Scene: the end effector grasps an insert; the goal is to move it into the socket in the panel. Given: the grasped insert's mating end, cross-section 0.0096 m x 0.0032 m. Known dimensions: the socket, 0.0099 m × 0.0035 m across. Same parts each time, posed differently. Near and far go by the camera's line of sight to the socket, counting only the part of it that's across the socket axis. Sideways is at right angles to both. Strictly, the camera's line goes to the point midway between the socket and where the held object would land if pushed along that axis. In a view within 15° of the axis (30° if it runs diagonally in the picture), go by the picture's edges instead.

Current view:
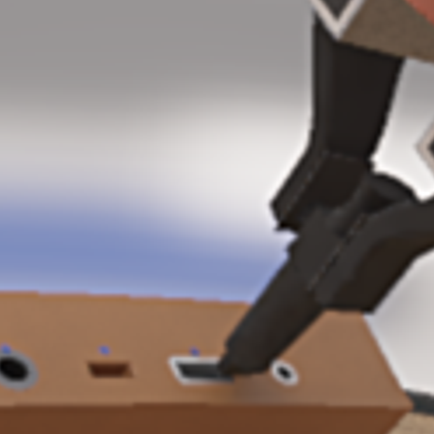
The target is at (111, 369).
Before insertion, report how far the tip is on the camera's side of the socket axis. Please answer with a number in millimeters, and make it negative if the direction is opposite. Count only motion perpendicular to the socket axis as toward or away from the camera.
-19.7
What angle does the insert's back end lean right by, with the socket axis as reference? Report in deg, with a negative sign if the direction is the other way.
+3
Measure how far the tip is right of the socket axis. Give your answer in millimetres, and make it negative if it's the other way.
+21.1
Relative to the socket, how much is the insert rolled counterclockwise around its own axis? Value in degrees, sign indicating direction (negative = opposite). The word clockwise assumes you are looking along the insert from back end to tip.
+7
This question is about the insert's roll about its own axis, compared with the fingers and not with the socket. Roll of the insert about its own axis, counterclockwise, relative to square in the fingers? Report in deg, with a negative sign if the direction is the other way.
+7
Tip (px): (233, 370)
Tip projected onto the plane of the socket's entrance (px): (230, 374)

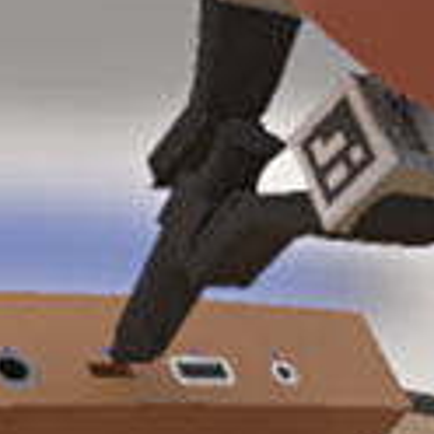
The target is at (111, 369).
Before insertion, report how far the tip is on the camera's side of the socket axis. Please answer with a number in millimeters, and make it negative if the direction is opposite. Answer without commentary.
-1.9
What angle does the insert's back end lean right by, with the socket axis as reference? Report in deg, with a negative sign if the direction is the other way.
-2
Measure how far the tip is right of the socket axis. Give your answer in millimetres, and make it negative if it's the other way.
+2.0
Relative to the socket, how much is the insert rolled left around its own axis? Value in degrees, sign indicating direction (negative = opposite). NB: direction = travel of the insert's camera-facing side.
-2
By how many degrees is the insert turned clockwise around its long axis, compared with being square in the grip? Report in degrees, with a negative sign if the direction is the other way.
0
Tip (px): (129, 358)
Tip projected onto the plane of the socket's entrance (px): (123, 368)

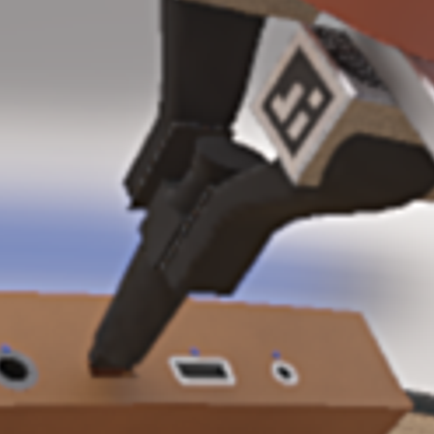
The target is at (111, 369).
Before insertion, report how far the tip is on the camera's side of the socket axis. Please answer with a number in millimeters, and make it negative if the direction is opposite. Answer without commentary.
+1.0
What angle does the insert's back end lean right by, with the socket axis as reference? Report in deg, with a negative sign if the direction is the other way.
-1
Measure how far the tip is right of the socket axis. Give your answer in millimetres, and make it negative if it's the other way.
-1.0
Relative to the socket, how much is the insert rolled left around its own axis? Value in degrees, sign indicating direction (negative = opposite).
+4
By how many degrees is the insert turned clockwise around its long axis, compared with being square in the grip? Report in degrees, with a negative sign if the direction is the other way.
+4
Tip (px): (109, 363)
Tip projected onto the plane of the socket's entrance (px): (105, 369)

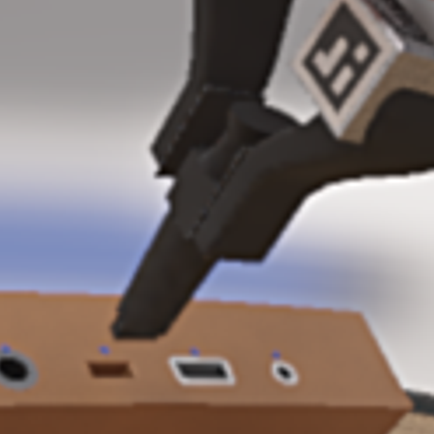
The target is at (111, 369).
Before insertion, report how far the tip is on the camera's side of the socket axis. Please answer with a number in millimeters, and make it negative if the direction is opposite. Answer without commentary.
0.0
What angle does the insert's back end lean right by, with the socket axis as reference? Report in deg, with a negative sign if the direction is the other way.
0
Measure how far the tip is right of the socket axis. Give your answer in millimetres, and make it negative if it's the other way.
0.0
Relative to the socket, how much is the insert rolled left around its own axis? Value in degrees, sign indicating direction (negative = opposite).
0
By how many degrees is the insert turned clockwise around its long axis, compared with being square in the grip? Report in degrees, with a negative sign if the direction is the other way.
0
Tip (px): (132, 335)
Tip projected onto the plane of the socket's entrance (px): (111, 369)

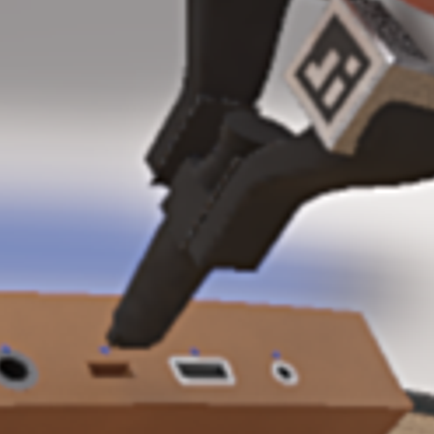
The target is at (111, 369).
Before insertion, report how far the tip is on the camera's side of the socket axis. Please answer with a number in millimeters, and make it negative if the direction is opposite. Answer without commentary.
0.0
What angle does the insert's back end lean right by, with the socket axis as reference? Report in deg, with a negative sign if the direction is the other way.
0
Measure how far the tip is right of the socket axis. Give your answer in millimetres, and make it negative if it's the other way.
0.0
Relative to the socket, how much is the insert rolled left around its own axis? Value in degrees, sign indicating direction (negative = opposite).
0
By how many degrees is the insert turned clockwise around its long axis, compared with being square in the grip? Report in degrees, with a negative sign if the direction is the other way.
0
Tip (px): (127, 343)
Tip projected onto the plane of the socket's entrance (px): (111, 369)

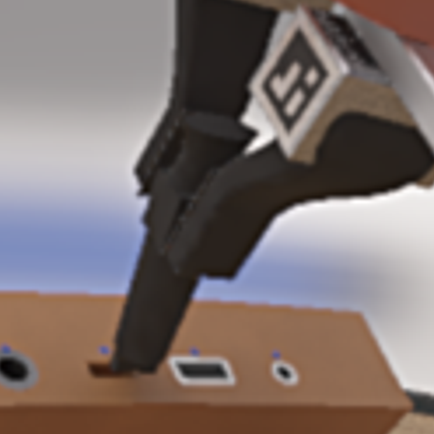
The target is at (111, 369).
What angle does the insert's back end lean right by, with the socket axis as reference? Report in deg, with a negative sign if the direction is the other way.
-10
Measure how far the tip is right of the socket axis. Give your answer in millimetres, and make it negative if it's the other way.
+3.5
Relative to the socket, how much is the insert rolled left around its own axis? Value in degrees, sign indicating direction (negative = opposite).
+4
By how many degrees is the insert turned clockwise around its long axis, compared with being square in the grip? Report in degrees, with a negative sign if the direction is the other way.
0
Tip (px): (132, 368)
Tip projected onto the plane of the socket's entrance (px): (128, 375)

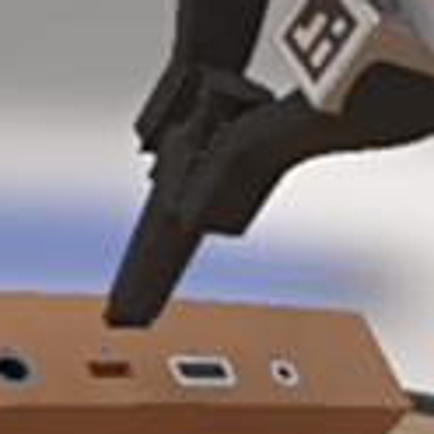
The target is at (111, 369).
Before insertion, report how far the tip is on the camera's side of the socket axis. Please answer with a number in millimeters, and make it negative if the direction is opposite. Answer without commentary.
-3.6
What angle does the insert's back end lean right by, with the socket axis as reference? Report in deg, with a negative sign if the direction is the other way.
-5
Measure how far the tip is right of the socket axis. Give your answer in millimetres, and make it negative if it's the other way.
-2.4
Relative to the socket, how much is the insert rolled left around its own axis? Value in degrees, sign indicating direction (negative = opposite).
0
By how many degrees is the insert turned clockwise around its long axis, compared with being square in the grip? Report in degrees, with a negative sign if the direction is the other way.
0
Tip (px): (125, 324)
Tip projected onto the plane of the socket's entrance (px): (107, 353)

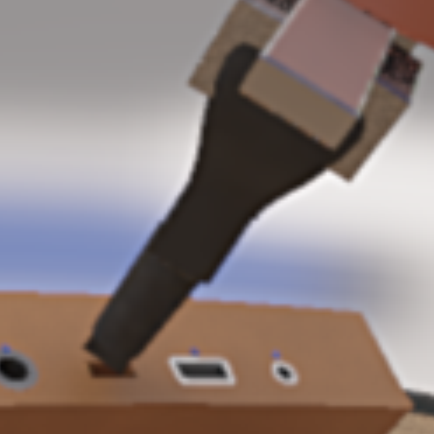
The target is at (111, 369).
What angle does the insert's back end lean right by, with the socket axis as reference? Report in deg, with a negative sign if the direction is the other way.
+4
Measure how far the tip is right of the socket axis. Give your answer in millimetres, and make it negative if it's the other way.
-2.6
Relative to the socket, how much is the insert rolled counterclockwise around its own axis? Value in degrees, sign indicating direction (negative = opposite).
-42
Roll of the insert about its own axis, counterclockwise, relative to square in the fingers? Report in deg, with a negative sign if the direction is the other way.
-2
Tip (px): (103, 358)
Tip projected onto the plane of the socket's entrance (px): (99, 364)
